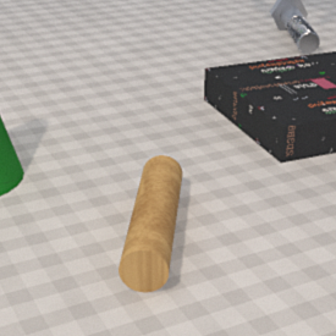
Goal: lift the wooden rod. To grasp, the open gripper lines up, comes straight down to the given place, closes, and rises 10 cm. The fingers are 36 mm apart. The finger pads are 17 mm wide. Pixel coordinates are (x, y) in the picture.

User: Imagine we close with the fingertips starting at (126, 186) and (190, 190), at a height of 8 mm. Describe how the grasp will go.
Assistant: It's held firmly, and lifts cleanly.
